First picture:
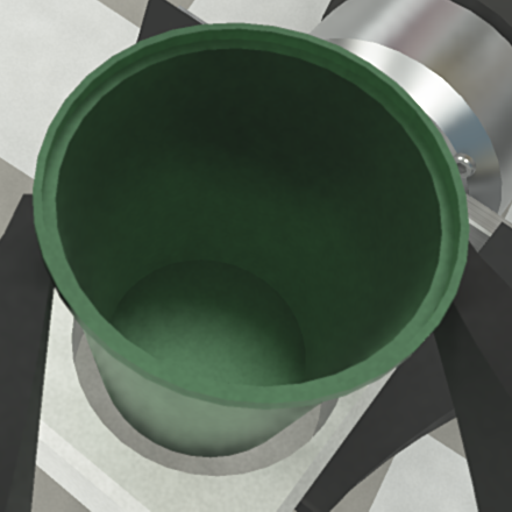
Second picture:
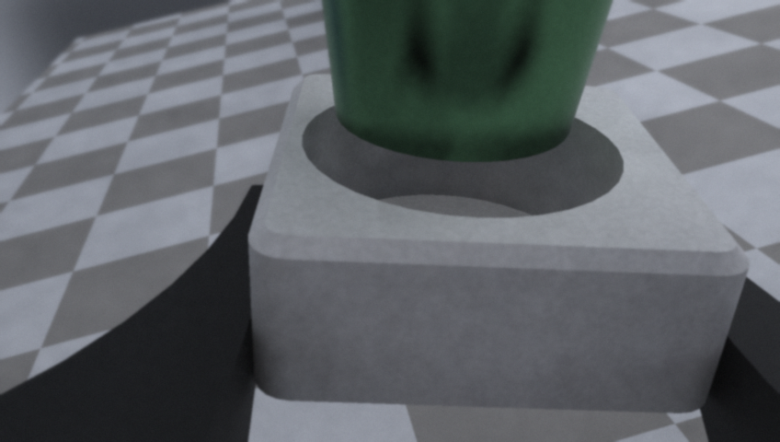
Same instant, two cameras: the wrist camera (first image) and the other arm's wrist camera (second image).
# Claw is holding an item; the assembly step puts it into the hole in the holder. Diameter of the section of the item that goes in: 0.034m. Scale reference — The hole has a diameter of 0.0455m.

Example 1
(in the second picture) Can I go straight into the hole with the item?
Yes. It's lined up and straight, so slide it straight in.
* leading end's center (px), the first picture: [205, 352]
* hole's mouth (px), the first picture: [210, 337]
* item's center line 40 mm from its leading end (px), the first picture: [240, 233]
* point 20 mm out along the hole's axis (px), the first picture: [225, 286]
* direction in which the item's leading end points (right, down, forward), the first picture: [-0.06, 0.47, 0.88]
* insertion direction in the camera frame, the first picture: [-0.06, 0.47, 0.88]
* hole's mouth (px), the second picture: [461, 142]
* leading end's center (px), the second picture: [452, 113]
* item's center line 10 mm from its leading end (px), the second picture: [458, 46]
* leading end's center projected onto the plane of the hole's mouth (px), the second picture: [450, 132]
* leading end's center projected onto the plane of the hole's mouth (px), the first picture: [203, 358]
